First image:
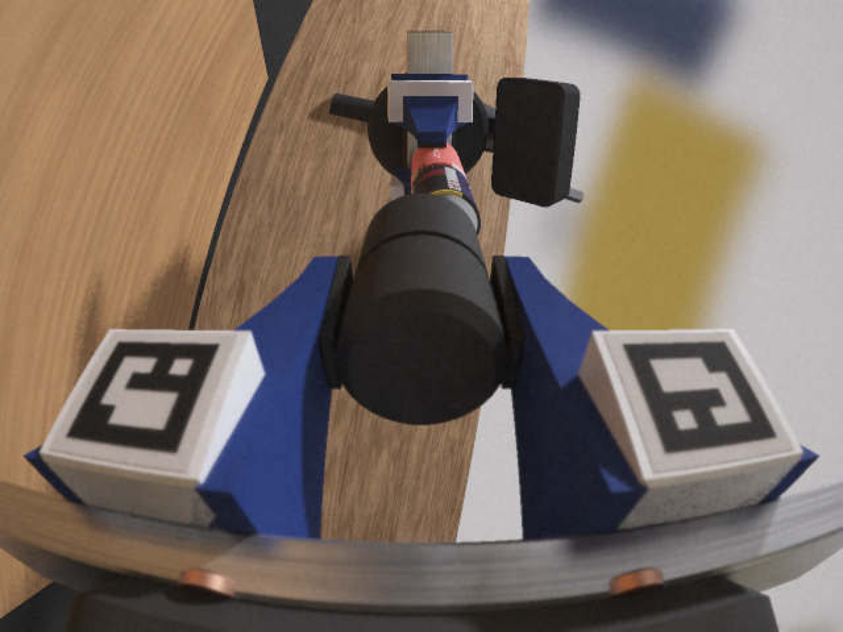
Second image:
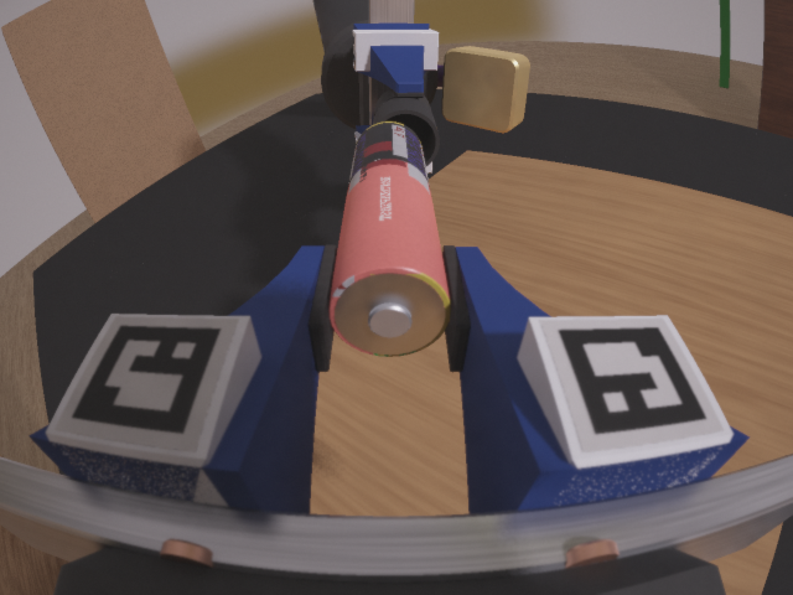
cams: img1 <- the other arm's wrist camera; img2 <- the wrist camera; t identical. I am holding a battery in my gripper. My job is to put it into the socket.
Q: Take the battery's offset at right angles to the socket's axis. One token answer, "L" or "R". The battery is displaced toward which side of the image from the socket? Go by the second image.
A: L
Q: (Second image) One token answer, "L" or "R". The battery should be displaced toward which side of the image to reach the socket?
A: R
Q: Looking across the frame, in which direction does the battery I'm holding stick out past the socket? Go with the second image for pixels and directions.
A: To the left.
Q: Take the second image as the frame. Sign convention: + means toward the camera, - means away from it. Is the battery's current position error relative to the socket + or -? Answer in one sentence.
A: The error is +.
